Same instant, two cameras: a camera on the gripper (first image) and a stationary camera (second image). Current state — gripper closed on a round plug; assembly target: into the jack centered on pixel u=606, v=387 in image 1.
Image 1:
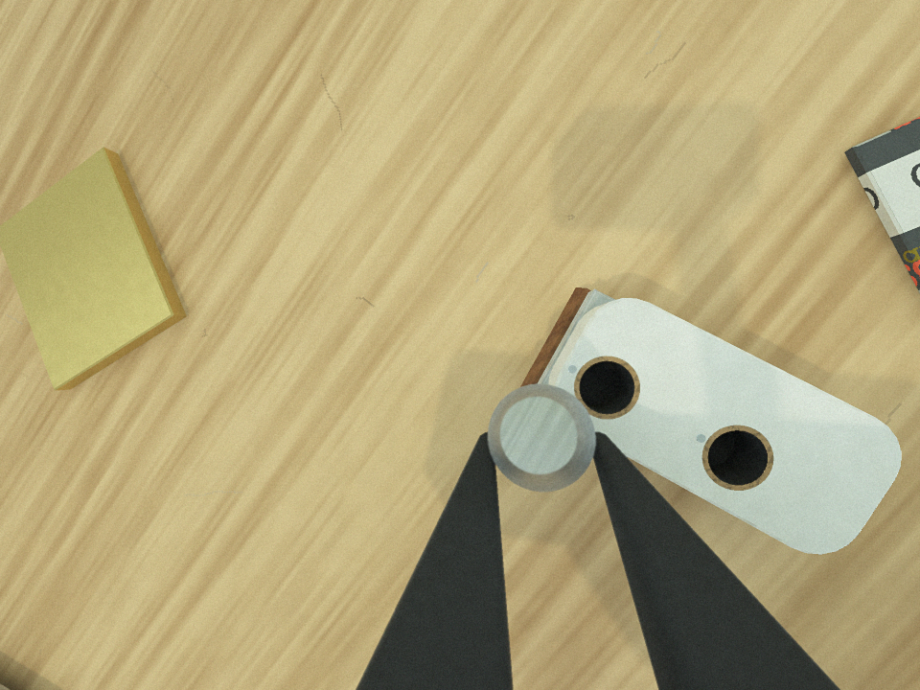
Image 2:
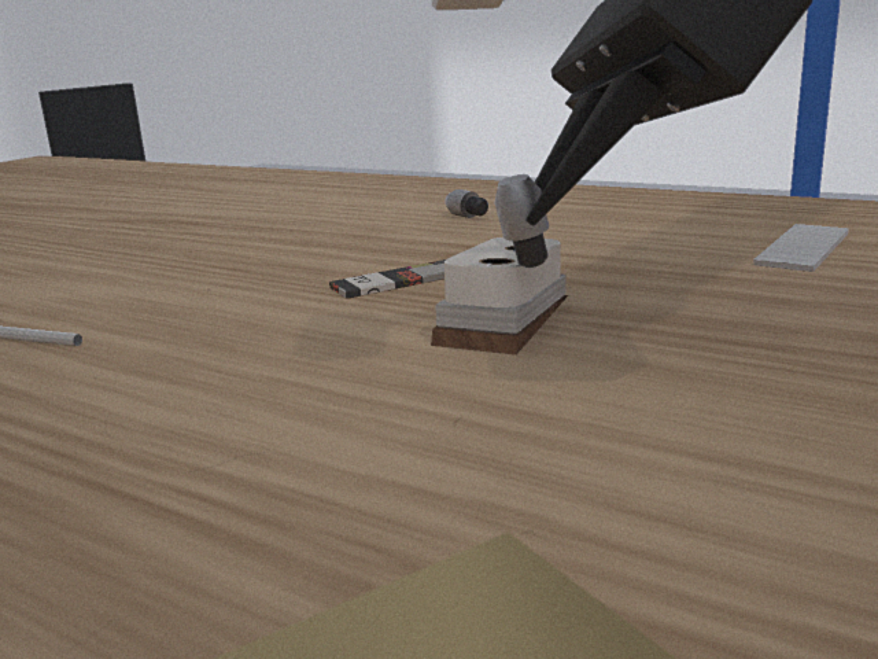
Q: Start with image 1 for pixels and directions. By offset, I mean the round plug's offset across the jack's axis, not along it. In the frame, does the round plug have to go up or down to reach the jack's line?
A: It has to go up in the frame.
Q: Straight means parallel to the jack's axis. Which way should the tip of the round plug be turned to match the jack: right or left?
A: Left
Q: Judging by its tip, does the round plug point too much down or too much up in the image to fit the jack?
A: down
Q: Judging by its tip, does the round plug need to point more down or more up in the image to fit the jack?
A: up
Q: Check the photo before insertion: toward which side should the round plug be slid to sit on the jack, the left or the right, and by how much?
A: The right, 14.6 mm
